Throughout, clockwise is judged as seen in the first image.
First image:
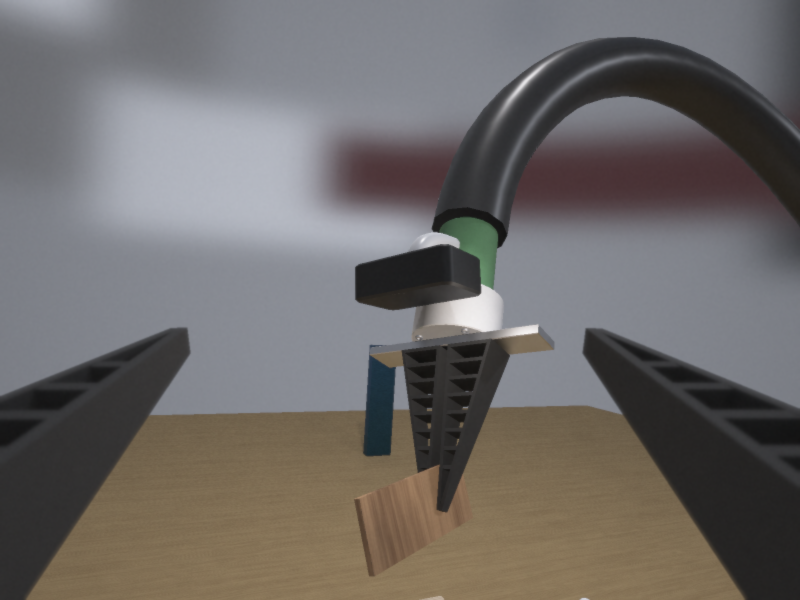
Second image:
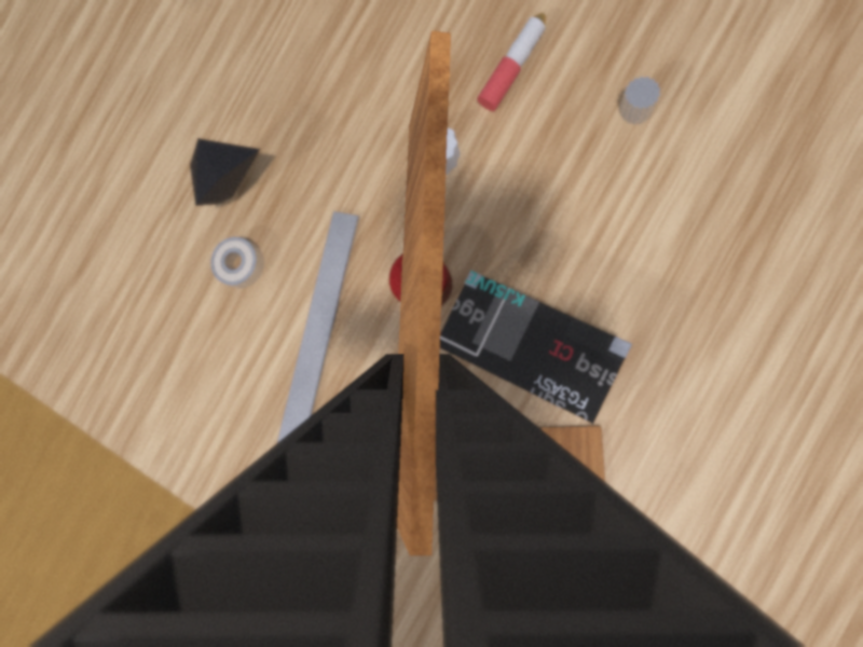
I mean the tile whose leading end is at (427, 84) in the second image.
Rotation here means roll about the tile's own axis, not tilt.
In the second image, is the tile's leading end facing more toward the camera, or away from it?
away
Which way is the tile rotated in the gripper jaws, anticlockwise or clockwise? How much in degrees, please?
7.4° anticlockwise
